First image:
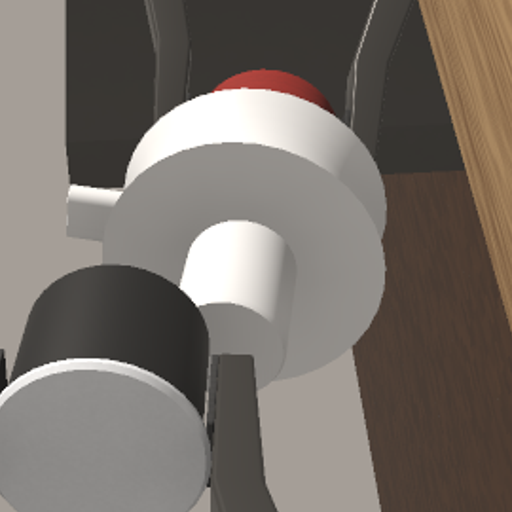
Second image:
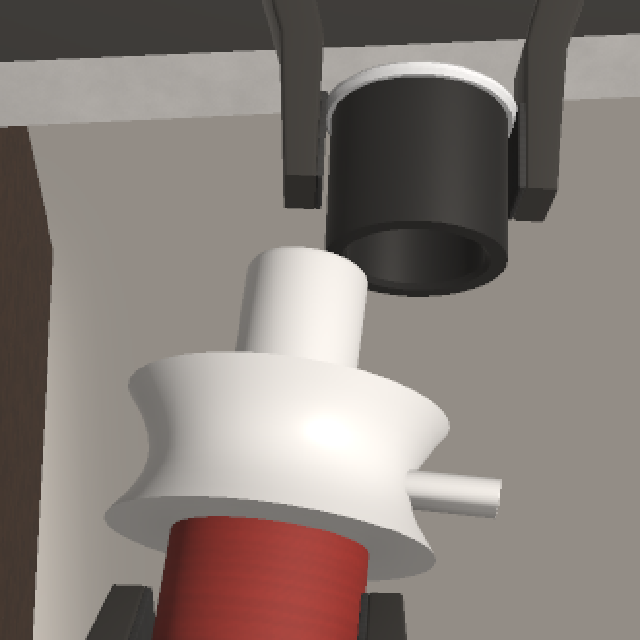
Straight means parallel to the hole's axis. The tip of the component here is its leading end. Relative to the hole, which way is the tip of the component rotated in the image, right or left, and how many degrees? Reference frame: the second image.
Right, 5 degrees
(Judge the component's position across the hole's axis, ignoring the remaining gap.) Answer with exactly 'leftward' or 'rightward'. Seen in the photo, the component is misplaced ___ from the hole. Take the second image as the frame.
leftward
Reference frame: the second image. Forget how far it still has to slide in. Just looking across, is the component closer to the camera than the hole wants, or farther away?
farther away
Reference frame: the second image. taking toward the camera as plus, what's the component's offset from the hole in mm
-1.6 mm
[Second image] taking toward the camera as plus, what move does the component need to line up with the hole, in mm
+1.6 mm
